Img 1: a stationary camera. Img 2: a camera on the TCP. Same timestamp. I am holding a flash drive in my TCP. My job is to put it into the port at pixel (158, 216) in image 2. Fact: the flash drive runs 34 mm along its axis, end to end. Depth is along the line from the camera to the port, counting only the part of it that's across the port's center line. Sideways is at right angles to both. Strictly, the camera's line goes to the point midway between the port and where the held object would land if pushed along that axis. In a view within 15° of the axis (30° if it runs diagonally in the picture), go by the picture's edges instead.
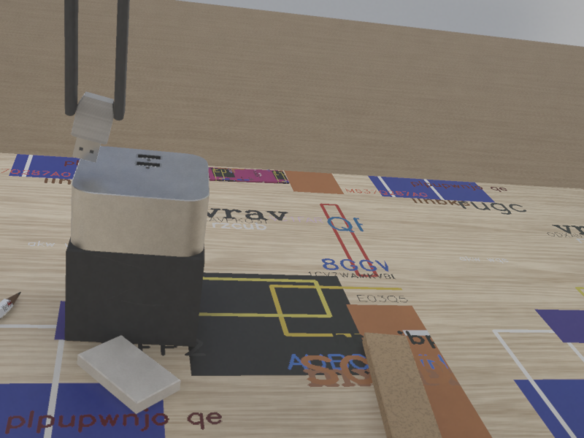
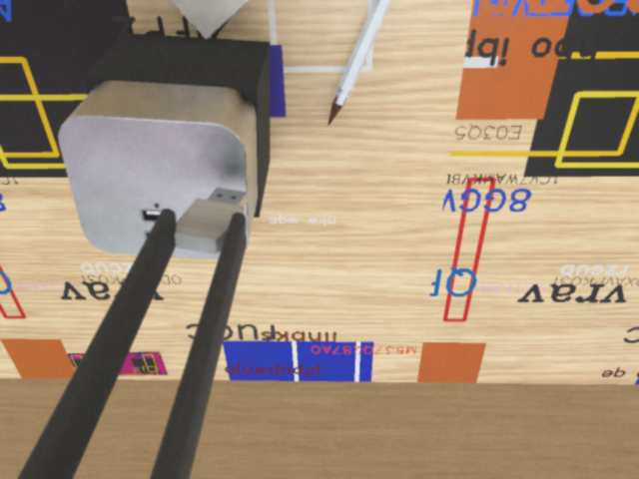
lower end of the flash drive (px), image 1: (84, 157)
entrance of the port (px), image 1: (148, 164)
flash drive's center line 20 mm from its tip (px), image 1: (93, 123)
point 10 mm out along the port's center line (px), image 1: (149, 147)
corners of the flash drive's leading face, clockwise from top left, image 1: (73, 152), (97, 159), (96, 163), (72, 156)
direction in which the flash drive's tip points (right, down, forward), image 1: [-0.34, 0.82, 0.46]
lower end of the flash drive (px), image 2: (232, 194)
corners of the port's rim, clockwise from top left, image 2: (142, 210), (173, 212), (174, 222), (143, 220)
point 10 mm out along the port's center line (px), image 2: (151, 231)
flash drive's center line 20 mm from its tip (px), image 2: (212, 221)
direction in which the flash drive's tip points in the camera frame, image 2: [0.21, -0.52, 0.83]
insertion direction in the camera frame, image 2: [0.03, -0.62, 0.79]
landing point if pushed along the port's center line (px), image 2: (235, 183)
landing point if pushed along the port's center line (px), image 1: (84, 171)

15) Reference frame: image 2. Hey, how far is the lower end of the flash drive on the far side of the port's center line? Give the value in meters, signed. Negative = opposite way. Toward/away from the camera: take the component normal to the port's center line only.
-0.0274

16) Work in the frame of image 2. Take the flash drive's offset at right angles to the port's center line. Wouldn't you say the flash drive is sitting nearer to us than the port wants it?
Yes

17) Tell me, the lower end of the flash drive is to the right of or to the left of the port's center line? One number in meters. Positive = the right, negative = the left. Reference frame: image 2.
0.0231

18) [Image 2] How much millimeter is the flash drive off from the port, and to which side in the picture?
23.1 mm to the right

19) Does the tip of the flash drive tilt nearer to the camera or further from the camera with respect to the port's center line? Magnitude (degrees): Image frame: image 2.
1° further

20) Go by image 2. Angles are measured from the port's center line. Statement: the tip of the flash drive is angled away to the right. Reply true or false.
true

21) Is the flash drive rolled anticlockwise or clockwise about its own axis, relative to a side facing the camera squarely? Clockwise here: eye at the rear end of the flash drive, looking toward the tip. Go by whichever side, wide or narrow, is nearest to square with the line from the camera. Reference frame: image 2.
anticlockwise

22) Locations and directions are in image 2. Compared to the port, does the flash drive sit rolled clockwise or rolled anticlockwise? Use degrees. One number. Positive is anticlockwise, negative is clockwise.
0

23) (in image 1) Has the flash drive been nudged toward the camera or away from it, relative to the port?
Toward it

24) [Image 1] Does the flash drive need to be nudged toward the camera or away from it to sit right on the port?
Away from it

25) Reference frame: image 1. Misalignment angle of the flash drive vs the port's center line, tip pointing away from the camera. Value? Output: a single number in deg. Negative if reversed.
6

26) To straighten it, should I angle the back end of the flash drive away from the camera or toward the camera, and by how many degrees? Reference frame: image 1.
Away from the camera, 6 degrees
